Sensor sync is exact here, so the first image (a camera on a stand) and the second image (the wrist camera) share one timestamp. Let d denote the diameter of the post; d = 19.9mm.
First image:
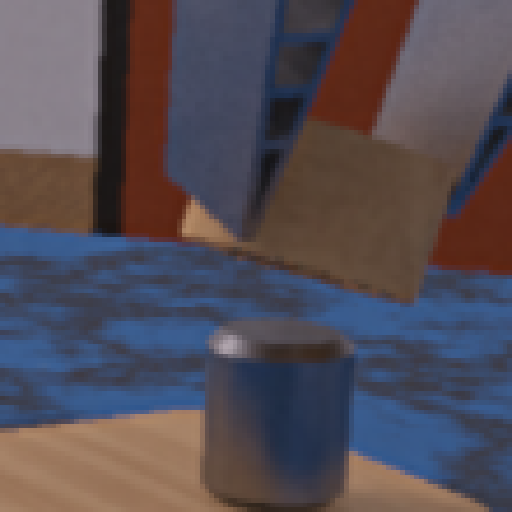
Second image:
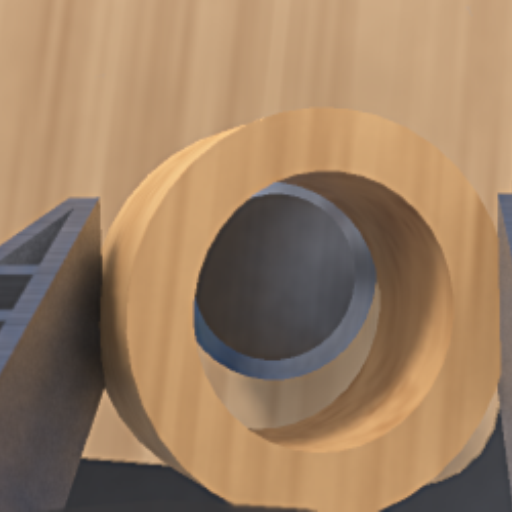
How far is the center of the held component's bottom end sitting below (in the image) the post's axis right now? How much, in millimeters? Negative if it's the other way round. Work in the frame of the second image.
+2.2

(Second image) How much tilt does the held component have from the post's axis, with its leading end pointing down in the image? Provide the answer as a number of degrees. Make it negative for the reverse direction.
+0.9

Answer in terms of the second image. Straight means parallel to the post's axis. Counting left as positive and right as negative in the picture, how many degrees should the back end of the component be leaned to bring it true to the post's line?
19.6°

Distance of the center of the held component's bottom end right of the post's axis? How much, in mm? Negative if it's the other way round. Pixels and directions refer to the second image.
+0.1

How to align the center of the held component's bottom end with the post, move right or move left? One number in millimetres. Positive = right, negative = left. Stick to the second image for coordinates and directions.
-0.1

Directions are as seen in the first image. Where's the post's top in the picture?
(281, 331)

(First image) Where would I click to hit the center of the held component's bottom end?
(296, 270)

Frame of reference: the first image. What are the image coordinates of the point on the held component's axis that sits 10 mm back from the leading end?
(318, 199)

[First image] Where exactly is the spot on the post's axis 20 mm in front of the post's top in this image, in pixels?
(289, 185)

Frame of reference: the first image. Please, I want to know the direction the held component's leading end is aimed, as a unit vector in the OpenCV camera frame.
[-0.29, 0.96, 0.00]

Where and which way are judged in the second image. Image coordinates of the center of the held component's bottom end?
(267, 303)

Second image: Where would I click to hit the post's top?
(274, 276)

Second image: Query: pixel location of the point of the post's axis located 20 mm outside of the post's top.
(256, 282)

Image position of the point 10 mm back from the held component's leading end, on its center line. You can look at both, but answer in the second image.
(297, 305)

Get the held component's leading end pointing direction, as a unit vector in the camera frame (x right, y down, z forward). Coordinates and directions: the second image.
[-0.36, 0.22, 0.91]

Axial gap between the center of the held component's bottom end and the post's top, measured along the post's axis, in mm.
8.8 mm

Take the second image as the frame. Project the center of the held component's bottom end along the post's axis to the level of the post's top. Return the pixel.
(274, 299)

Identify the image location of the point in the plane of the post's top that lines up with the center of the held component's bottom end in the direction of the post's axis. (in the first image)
(292, 334)

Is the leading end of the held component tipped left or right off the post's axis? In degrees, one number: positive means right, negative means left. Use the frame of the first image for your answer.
-13.7

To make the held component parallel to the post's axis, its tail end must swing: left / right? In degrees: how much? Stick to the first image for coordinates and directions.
left, 13.7°

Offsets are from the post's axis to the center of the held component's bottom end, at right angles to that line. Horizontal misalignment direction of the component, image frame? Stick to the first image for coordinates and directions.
right

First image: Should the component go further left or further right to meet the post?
left
